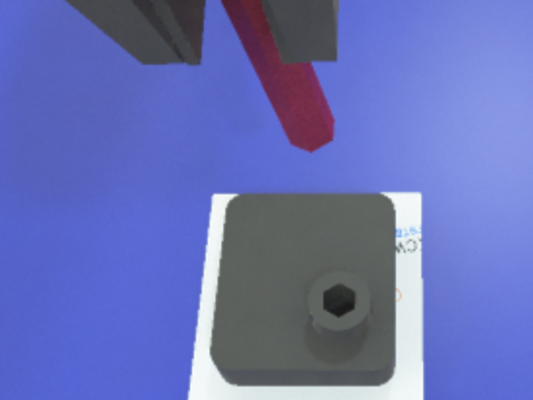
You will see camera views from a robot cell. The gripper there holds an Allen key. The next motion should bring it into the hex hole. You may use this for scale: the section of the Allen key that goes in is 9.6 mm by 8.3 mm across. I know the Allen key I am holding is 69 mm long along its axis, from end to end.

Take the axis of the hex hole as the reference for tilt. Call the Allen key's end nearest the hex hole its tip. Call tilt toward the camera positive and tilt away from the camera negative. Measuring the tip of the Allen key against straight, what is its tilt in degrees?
+7°
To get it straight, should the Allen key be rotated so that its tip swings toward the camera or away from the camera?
Away from the camera
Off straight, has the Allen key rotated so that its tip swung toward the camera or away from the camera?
Toward the camera
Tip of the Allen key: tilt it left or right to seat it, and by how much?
Left by 9°
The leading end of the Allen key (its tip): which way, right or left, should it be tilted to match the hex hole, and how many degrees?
Left, 9°
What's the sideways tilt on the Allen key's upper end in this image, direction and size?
Left, 9°
